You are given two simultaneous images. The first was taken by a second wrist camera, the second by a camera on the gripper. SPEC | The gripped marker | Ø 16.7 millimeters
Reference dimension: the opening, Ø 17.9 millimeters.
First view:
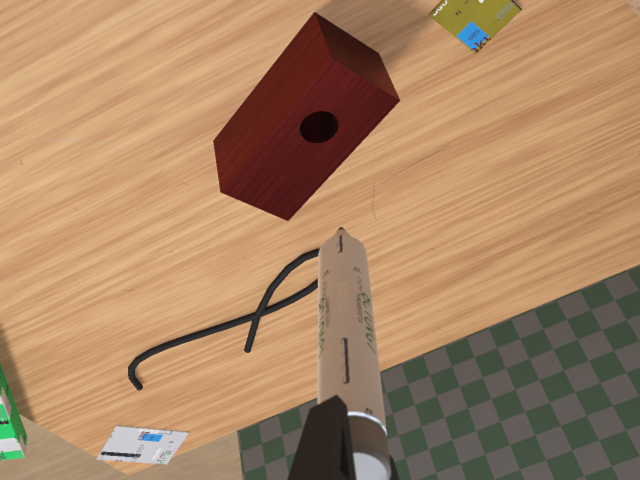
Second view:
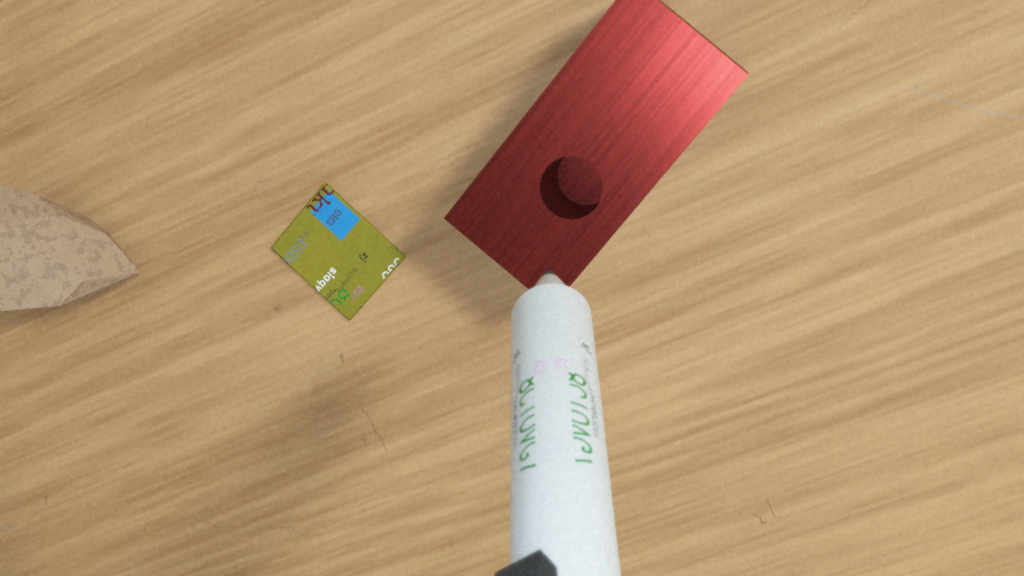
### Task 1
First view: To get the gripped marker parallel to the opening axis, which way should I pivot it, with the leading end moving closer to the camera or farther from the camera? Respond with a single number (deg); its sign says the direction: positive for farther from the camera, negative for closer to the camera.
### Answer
-20
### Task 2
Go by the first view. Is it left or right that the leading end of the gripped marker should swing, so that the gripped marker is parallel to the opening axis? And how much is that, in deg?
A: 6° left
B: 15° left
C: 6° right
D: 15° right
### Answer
A
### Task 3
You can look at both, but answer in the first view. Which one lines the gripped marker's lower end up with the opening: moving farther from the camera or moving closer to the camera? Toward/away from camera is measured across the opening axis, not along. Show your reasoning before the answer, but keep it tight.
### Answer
Leading end at [341, 228], opening at [319, 127]
Gap along the axis ≈ 74.3 mm
Pushed straight in, it lands at [306, 109]
Its miss has a component of 20.9 px closer to the camera
Scale that way ≈ 1.8 px/mm
Offset = 20.9 / 1.8 = 11.6 mm
Answer: farther
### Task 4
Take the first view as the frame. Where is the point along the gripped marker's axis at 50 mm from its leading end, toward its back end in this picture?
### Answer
[345, 305]
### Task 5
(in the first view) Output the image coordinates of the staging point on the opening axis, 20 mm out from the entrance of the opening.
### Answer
[327, 155]
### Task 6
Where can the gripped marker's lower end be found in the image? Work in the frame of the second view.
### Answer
[548, 273]
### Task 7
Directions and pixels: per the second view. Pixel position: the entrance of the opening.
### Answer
[571, 187]
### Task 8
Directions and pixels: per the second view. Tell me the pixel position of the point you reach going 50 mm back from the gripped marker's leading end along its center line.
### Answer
[555, 400]
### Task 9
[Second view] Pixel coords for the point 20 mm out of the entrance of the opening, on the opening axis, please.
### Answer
[560, 196]
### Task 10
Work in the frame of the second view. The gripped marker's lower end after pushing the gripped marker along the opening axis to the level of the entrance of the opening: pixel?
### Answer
[591, 225]
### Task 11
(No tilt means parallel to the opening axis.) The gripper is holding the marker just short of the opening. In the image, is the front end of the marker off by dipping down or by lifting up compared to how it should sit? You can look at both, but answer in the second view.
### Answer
up
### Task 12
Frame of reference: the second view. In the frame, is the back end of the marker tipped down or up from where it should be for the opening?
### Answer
down
